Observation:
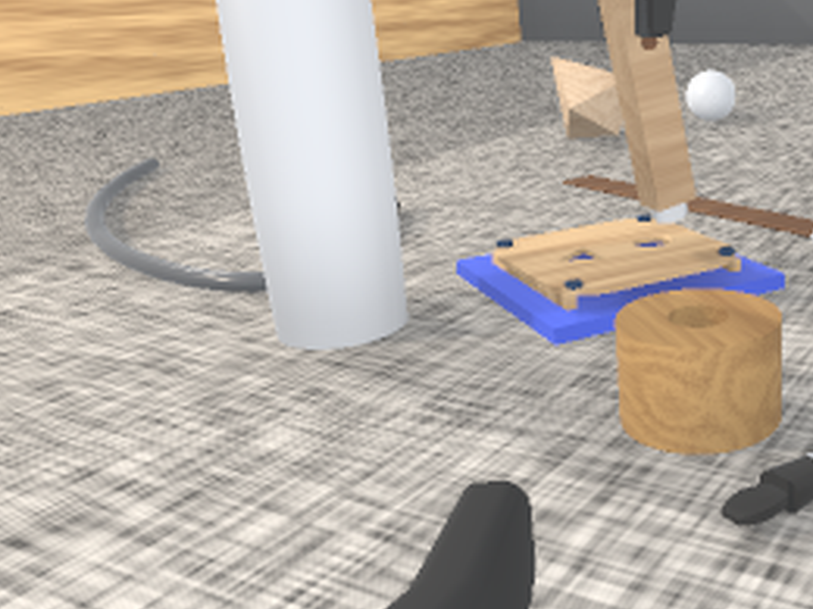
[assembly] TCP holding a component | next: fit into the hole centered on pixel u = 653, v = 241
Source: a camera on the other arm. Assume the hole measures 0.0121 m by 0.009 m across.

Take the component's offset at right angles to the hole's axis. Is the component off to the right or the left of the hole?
It's off to the right.
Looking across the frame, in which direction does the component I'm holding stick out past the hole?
To the right.
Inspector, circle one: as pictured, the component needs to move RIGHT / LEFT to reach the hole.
Left
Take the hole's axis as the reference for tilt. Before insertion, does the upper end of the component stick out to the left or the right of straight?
left
